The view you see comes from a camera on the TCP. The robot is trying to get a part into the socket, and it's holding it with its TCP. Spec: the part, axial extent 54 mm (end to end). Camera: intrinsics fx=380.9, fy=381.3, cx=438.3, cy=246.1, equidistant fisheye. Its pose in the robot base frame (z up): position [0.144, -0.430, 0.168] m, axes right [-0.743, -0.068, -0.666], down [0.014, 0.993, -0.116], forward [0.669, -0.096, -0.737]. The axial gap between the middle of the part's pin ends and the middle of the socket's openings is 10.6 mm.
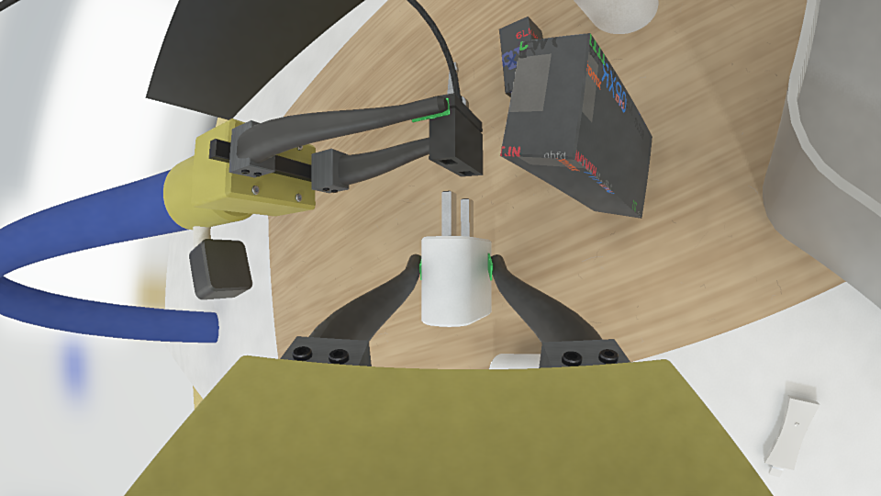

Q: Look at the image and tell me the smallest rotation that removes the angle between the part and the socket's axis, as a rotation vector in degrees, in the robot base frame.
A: [0, 0, 0]
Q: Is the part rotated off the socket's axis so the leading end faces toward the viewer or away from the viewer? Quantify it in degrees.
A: 0°
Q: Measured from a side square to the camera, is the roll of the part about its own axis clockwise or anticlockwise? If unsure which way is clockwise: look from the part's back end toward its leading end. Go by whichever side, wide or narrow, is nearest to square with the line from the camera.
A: anticlockwise
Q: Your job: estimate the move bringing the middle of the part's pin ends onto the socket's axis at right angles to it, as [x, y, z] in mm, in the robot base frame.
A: [-5.3, 0.6, 6.7]
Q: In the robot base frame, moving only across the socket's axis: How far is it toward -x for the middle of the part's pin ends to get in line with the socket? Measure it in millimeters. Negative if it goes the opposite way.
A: 5.3
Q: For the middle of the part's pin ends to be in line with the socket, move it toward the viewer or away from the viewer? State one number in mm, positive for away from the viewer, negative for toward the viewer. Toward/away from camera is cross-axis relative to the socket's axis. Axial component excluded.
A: -8.5
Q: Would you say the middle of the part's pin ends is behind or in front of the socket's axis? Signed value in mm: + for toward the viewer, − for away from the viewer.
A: -8.5
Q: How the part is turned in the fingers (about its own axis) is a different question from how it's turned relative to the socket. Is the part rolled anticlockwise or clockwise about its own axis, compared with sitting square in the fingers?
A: anticlockwise
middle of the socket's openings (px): (458, 167)
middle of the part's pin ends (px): (458, 195)
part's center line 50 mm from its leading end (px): (458, 310)
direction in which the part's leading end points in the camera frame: [0.00, -1.00, 0.03]
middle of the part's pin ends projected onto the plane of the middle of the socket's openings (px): (458, 172)
